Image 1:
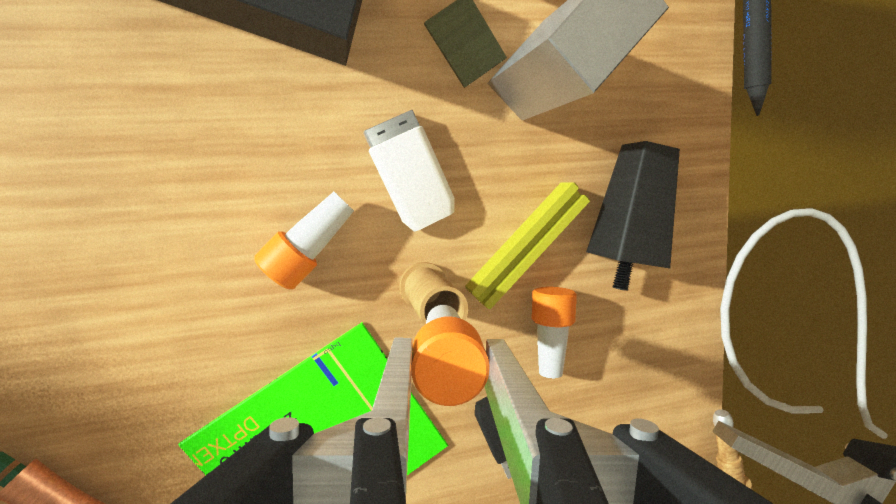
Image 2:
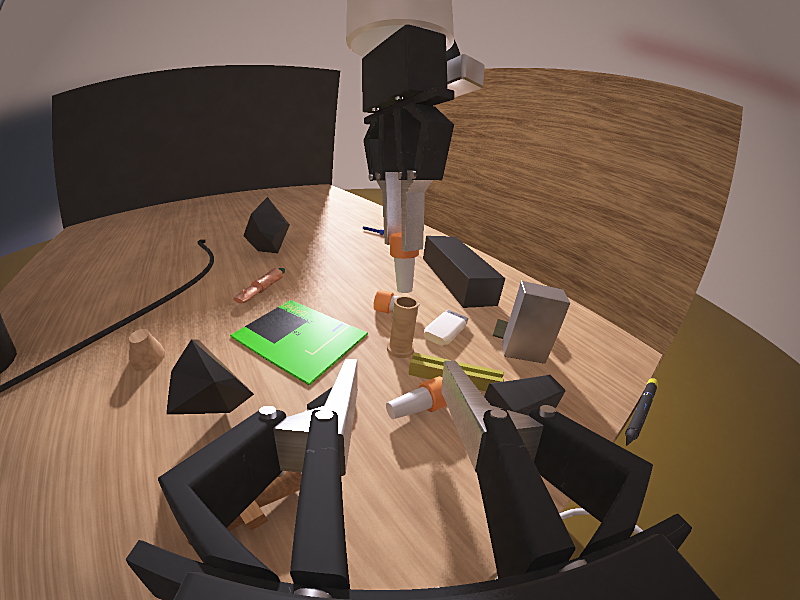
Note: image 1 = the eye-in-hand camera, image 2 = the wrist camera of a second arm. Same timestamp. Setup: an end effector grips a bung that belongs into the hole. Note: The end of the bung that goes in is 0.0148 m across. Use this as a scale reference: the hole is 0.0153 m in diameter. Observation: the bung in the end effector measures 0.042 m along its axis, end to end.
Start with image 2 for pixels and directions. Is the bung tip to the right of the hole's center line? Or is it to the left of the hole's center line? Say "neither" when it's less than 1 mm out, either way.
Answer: left
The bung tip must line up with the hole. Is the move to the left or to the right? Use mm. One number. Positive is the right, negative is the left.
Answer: +2.3
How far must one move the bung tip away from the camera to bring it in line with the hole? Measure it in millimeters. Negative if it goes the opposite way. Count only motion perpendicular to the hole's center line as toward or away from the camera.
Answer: -1.4
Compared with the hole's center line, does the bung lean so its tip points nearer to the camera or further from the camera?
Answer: nearer
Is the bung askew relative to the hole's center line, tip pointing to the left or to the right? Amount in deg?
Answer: right, 7°
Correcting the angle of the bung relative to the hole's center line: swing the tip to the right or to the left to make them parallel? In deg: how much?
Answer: left, 7°
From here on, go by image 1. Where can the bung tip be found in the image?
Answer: (443, 320)
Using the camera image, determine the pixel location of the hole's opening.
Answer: (444, 310)
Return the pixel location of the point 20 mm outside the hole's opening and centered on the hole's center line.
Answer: (457, 326)
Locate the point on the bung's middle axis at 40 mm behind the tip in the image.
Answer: (450, 368)
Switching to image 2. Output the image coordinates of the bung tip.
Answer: (404, 290)
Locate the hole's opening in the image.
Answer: (406, 302)
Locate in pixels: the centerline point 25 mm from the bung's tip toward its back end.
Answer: (404, 257)
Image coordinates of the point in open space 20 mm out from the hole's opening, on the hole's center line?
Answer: (409, 277)
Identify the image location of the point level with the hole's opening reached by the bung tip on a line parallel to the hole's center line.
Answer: (403, 300)
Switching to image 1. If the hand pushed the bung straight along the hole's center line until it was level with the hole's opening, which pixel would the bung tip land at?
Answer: (437, 313)
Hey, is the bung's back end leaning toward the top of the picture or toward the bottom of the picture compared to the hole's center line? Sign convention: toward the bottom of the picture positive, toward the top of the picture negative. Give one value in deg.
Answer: +2
